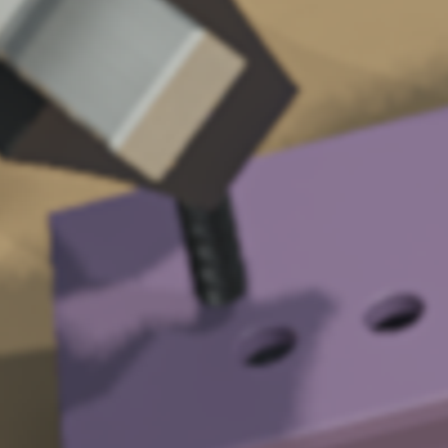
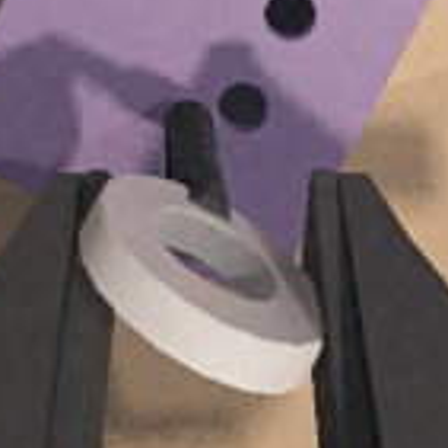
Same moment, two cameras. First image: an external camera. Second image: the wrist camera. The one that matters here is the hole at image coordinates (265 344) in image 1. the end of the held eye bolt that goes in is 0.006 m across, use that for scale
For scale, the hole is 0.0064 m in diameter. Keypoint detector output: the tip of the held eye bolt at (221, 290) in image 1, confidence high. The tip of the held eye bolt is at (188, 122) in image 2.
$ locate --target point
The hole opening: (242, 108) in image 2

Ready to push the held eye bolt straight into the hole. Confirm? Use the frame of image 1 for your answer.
Not yet. Tilt the held eye bolt's rear end 6° left, pivoting on its tip. Move the held eye bolt 2 mm right and 6 mm towards the camera. Then guide it straight in.
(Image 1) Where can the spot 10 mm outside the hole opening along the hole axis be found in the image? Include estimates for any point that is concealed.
(240, 267)
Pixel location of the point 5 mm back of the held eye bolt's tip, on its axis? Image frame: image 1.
(213, 251)
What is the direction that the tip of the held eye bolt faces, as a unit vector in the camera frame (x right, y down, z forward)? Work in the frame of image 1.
[0.18, 0.83, 0.52]
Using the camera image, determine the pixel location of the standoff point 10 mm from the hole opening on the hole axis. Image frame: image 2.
(245, 145)
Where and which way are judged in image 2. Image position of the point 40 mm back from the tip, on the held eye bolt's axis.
(209, 309)
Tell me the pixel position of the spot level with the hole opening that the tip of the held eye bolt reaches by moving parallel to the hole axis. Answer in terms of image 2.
(188, 110)
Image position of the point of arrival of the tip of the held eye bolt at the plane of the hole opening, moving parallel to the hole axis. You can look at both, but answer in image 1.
(230, 317)
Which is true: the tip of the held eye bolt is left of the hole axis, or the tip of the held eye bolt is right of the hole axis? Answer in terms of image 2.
left
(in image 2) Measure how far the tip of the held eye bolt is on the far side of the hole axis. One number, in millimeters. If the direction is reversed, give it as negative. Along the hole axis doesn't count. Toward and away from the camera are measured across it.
0
